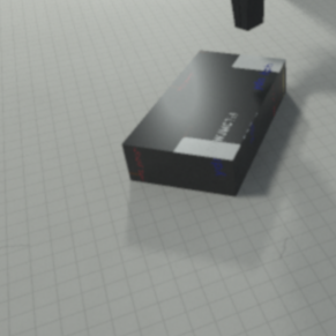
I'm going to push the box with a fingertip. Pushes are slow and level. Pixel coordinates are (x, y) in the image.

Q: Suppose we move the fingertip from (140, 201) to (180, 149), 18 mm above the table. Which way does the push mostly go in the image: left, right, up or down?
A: up

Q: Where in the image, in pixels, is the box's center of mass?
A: (215, 114)

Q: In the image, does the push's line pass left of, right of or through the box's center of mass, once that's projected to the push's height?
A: Through it

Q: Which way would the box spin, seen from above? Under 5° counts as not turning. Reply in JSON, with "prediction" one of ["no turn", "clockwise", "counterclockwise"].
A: {"prediction": "no turn"}
